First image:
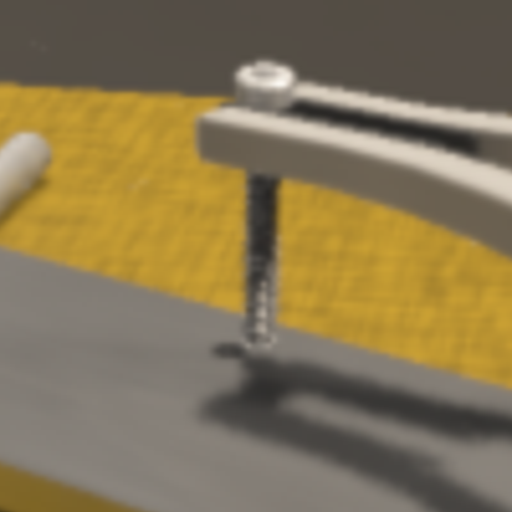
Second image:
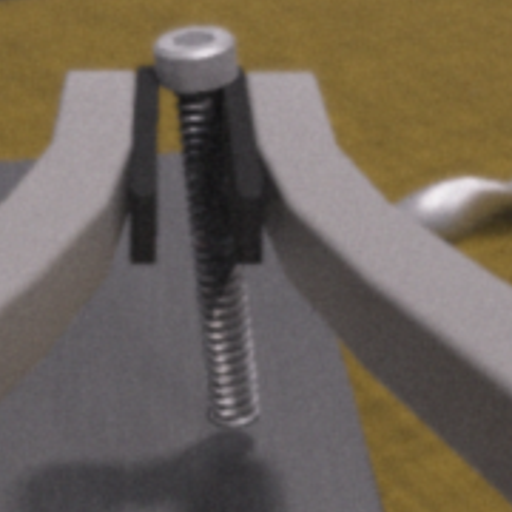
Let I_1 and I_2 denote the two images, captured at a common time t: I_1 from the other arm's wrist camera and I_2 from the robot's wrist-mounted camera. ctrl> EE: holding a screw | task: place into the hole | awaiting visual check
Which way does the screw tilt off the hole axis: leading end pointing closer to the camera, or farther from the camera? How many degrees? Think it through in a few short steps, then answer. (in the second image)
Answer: Leading end at [234, 413]
30 mm back along its center line: [195, 55]
If it were straight, that would be at [221, 47]
The difference has a component of 5.2 px closer to the camera
At about 4.01 px/mm, that's 5.2 / 4.01 = 1.3 mm
Its rear end leans asin(1.3 / 30) = 2° that way, so its leading end points farther from the camera
So: farther, 2°
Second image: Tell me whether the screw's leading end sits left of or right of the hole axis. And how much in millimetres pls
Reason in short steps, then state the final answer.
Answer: Leading end at [234, 413], hole at [232, 414]
Gap along the axis ≈ 2.3 mm
Pushed straight in, it lands at [235, 440]
Its miss has a component of 2.1 px right
Scale that way ≈ 12.41 px/mm
Offset = 2.1 / 12.41 = 0.2 mm
So: right, 0.2 mm
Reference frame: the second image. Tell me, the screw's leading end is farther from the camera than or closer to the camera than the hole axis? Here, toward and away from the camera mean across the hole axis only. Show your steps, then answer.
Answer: The second image: leading end at [234, 413], hole at [232, 414]
The first image: leading end at [259, 339], hole at [229, 350]
Let g be the gap along the axis, d the offset away from the second image's camera, and s the offset to the right in the second image
s ≈ 0.2 mm
In the second image it looks 0.1 mm out along the axis: 0.87 g + 0.49 d = 0.1
In the first image it looks 3.3 mm across the axis (right is positive): -0.79 d + 0.61 s = 3.3
Solving: g = 2.4 mm, d = -4.0 mm
So: closer
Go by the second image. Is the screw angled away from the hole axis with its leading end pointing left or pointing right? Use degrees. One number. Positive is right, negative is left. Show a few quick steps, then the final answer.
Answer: Leading end at [234, 413]
30 mm back along its center line: [195, 55]
If it were straight, that would be at [221, 47]
The difference has a component of 26.8 px left
At about 13.17 px/mm, that's 26.8 / 13.17 = 2.0 mm
Its rear end leans asin(2.0 / 30) = 4° that way, so its leading end points right
So: 4
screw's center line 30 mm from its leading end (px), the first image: [264, 85]
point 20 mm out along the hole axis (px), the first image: [233, 180]
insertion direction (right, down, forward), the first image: [0.00, 0.92, 0.39]
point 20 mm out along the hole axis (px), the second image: [224, 181]
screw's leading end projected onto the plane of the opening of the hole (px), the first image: [259, 359]
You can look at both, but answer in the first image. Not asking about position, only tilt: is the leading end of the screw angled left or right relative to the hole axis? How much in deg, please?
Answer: 0°
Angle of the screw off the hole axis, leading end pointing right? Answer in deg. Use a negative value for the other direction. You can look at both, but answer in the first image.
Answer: 0
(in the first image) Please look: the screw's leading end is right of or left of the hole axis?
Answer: right
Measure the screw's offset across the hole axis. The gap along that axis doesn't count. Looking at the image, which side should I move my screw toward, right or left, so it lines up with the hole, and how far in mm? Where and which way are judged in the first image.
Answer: Left, 3.3 mm
